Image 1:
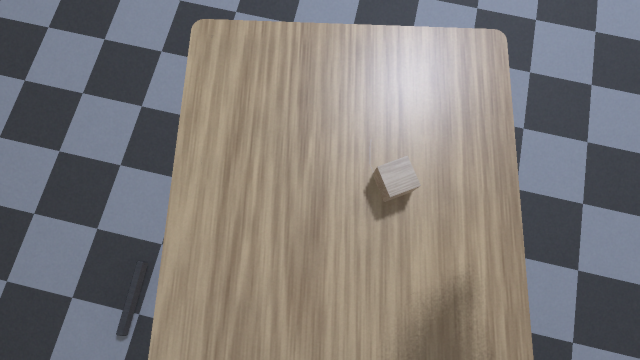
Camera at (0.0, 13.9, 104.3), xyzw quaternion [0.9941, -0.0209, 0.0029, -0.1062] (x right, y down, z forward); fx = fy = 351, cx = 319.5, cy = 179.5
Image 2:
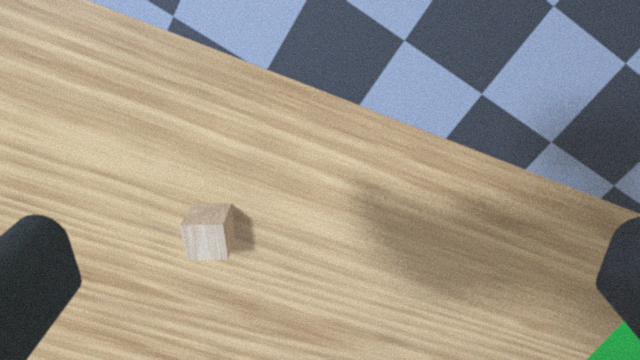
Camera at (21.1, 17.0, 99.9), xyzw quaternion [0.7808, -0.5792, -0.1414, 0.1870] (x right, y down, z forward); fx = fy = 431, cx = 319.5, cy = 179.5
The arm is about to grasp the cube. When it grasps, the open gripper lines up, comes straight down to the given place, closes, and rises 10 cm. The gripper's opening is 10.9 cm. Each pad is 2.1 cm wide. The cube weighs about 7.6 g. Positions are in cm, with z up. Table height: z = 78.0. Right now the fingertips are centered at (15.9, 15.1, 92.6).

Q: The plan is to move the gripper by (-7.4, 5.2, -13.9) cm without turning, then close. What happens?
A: The fingers miss it, and close on air.

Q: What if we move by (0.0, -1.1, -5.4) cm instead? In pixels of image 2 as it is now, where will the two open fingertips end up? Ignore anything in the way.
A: (195, 159) and (532, 159)
